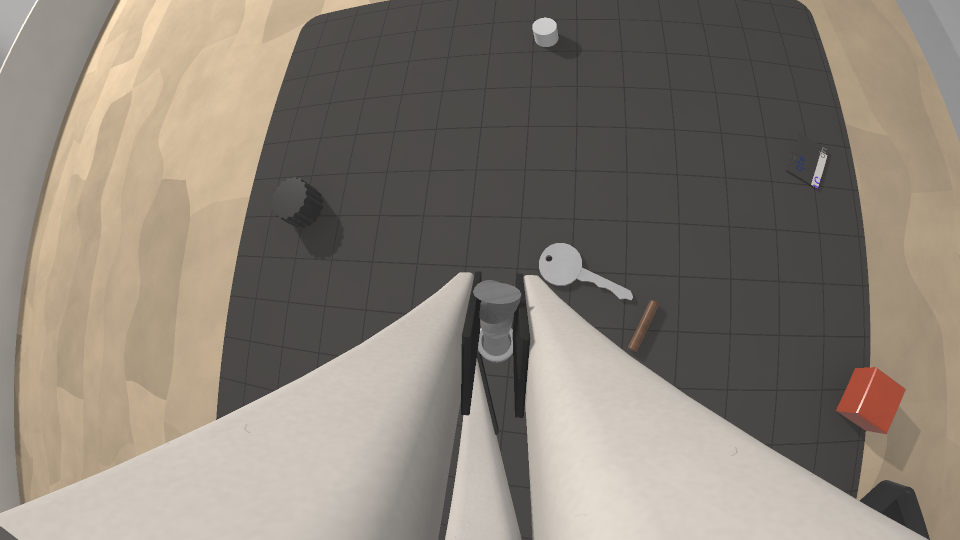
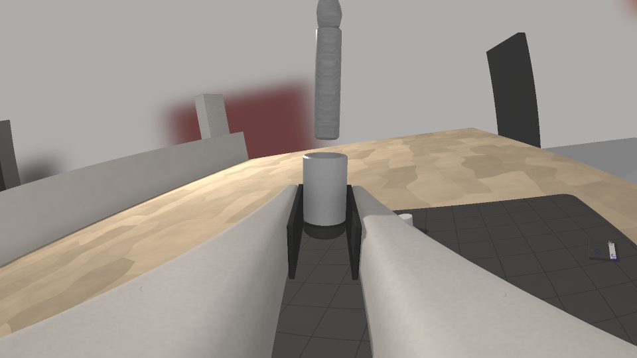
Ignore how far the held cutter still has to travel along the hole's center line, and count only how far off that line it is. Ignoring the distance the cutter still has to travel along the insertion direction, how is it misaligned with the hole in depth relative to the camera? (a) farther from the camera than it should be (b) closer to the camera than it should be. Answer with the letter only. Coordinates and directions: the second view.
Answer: a
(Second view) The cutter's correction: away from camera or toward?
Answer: Toward the camera.
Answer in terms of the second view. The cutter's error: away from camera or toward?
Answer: Away from the camera.
